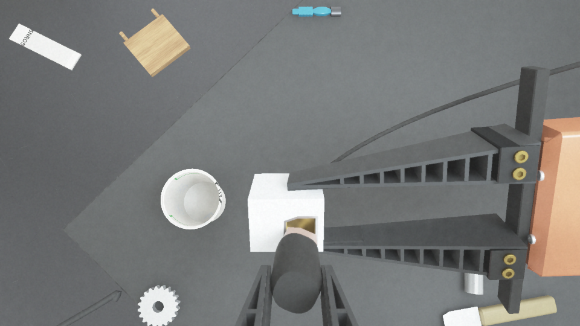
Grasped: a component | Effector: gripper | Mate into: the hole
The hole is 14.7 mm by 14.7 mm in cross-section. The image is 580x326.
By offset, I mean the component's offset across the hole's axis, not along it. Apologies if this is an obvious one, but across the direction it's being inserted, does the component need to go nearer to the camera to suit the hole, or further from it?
nearer
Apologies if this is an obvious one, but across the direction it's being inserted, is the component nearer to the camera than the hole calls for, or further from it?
further
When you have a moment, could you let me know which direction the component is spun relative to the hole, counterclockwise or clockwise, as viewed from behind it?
Clockwise
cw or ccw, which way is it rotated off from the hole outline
cw
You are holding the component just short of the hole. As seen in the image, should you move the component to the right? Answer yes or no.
Yes
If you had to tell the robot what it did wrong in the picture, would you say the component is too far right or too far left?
I'd say it's too far left.
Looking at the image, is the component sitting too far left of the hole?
Yes
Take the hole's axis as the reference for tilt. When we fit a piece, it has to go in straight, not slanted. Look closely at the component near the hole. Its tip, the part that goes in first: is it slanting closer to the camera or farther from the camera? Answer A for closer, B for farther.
B
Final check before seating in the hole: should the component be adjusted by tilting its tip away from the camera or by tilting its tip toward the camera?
It should be adjusted by tilting its tip 10° toward the camera.
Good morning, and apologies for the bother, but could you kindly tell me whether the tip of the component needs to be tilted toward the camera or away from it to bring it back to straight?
Toward
